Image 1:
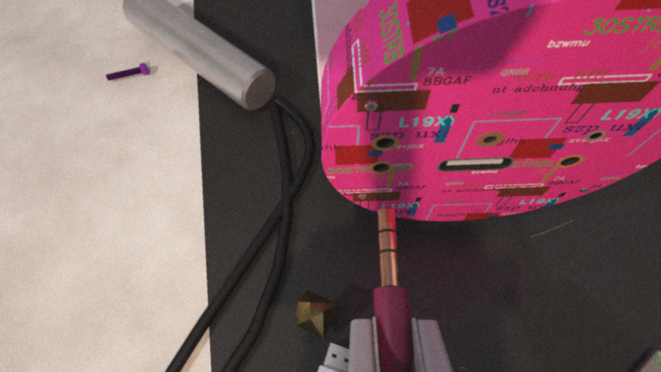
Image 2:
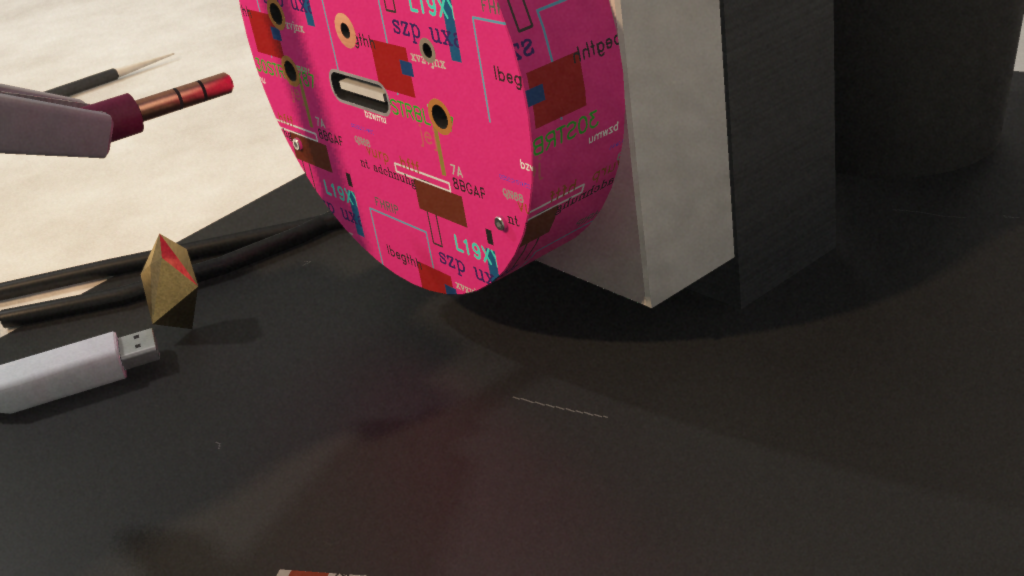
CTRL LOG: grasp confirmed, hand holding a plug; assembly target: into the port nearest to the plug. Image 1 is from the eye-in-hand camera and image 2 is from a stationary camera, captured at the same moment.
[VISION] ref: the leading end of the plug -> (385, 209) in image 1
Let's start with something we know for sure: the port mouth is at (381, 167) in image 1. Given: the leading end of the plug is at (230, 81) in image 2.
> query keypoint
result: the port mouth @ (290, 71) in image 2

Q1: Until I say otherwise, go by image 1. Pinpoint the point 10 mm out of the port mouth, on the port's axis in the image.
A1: (383, 189)

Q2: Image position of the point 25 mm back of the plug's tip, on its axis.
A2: (389, 275)

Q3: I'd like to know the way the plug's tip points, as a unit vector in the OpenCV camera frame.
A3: [0.02, -0.87, 0.49]

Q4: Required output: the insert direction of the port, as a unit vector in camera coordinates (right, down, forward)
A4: [-0.02, -0.89, 0.46]

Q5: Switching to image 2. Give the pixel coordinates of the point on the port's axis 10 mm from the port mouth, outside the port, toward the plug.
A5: (262, 81)

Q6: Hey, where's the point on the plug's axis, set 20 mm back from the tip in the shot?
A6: (167, 102)

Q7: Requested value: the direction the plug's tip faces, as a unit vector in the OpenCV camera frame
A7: [0.78, -0.38, 0.50]

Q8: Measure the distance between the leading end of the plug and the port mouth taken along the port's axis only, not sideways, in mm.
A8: 19.9 mm

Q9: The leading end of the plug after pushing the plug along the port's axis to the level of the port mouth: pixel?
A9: (287, 60)

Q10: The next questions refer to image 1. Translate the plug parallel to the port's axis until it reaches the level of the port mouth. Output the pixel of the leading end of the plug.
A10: (381, 163)

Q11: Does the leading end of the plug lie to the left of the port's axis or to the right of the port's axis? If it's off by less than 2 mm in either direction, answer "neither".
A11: neither

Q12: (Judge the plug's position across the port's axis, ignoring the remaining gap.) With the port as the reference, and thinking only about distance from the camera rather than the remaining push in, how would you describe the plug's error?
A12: Closer to the camera than the target

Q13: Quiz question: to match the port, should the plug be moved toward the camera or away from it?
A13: Away from it

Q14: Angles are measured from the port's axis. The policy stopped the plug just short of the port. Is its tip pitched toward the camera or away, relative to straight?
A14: Its tip is pitched away from the camera.

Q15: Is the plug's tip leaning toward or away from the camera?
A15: It's leaning away from the camera.

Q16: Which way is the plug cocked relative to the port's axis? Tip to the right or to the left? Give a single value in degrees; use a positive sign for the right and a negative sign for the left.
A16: +2

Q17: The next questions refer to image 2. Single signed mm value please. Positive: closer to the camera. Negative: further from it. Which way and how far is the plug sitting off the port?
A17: 0.9

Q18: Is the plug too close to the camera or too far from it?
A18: Too close
